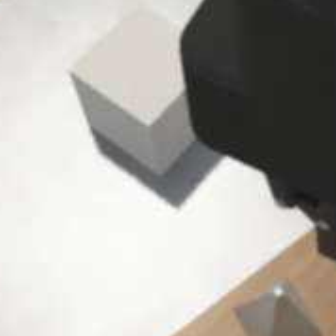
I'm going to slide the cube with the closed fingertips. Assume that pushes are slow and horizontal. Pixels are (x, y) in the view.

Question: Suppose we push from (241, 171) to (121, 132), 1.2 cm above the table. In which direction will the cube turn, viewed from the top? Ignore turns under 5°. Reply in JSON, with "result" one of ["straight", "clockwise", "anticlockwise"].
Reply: {"result": "clockwise"}

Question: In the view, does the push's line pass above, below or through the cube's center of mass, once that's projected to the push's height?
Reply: Below it

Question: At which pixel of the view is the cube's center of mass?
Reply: (150, 89)

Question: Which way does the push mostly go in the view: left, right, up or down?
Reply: left
